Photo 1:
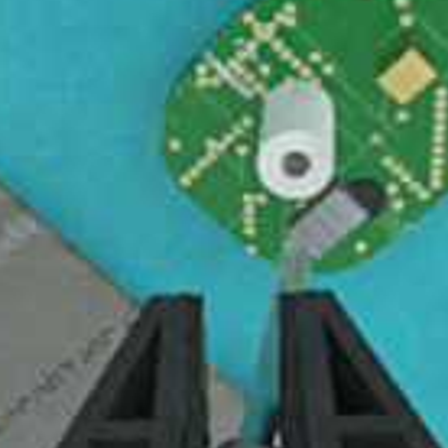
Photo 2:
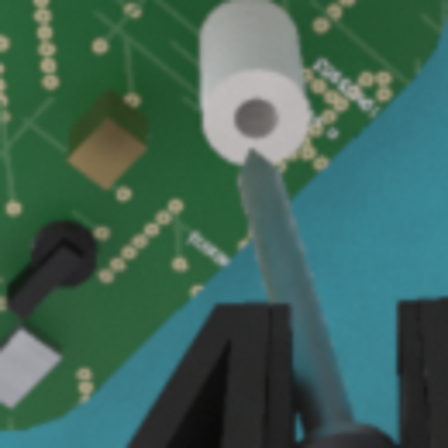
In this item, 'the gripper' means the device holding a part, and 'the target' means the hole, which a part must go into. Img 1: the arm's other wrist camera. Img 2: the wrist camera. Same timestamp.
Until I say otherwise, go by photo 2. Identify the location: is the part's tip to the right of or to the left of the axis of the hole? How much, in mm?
1 mm left
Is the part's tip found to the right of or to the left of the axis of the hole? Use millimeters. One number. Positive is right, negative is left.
-1
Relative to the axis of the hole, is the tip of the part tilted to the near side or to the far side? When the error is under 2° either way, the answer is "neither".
neither
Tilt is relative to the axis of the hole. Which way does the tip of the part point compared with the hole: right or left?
Left
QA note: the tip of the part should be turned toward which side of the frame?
Right
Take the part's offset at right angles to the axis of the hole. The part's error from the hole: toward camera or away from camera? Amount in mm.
Toward camera, 3 mm.
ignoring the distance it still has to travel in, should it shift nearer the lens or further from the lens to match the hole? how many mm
further from the lens, 3 mm
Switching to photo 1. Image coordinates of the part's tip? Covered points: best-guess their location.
(300, 238)
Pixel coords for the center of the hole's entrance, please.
(295, 164)
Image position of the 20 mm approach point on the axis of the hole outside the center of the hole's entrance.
(291, 252)
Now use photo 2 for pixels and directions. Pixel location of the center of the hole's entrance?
(256, 118)
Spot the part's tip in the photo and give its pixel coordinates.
(251, 150)
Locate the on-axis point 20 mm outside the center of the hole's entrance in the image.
(268, 243)
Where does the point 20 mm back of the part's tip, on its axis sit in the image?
(290, 291)
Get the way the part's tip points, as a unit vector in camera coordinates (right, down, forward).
[-0.15, -0.52, 0.84]
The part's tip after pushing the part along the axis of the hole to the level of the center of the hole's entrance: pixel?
(245, 83)
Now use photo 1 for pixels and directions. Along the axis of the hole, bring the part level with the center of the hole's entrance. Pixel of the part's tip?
(301, 189)
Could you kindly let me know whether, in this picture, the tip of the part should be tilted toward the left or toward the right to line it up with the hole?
The tip should be tilted toward the left.
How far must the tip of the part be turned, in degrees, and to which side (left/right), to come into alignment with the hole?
5 degrees, left
